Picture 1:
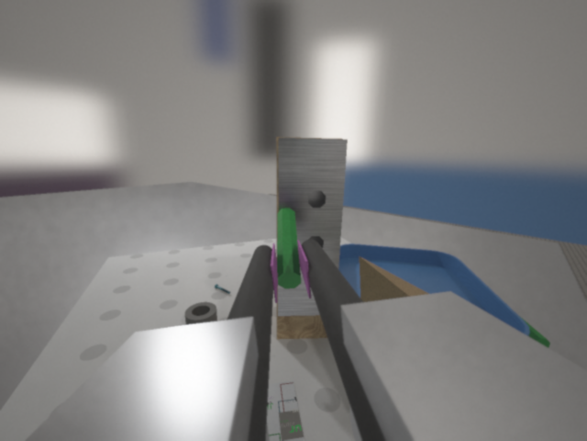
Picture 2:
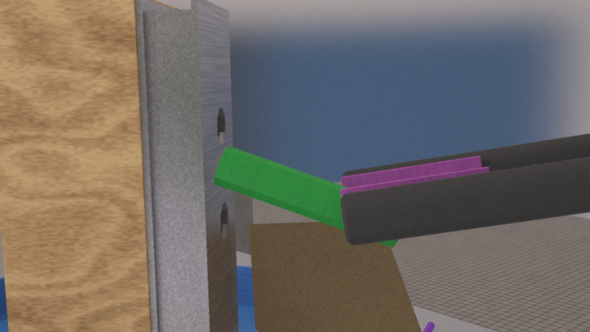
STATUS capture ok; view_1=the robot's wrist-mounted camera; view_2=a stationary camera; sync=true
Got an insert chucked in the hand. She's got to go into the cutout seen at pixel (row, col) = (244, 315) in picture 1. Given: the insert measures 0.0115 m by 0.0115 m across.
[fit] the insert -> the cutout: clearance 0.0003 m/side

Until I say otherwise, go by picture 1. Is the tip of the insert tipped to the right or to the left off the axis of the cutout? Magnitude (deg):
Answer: right, 5°
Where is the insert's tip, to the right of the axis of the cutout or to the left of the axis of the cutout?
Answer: left
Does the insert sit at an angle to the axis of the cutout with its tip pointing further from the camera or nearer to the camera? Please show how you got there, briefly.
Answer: Tip at [286, 215]
50 mm back along its center line: [288, 270]
If it were straight, that would be at [289, 240]
The difference has a component of 30.6 px further from the camera
At about 1.88 px/mm, that's 30.6 / 1.88 = 16.3 mm
Its rear end leans asin(16.3 / 50) = 19° that way, so its tip points nearer to the camera
Answer: nearer
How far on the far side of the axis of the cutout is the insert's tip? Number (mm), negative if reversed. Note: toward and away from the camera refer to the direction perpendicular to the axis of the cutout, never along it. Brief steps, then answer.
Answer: Picture 1: tip at [286, 215], cutout at [315, 244]
Picture 2: tip at [221, 164], cutout at [224, 220]
Let g be the gap along the axis, d the offset away from picture 1's camera, and s the offset to the right in picture 1
s ≈ -13.6 mm
In picture 1 it looks -24.5 mm out along the axis: 0.37 g + 0.92 d + 0.09 s = -24.5
In picture 2 it looks -1.1 mm out along the axis: 0.98 g + 0.1 d + 0.18 s = -1.1
Solving: g = 4.1 mm, d = -27.0 mm
Answer: -27.0
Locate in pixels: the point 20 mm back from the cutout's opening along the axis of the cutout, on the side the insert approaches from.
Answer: [319, 255]
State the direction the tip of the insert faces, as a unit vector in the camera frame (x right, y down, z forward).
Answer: [-0.05, -0.57, 0.82]
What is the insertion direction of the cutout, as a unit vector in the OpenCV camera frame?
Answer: [-0.06, -0.26, 0.96]
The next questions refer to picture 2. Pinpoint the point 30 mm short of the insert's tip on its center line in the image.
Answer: [314, 197]
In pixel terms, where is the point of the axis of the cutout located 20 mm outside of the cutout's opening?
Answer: [283, 220]
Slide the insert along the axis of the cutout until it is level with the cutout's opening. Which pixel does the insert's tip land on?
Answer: [207, 165]
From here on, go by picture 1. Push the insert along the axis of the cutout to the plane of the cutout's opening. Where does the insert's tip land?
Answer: [286, 214]
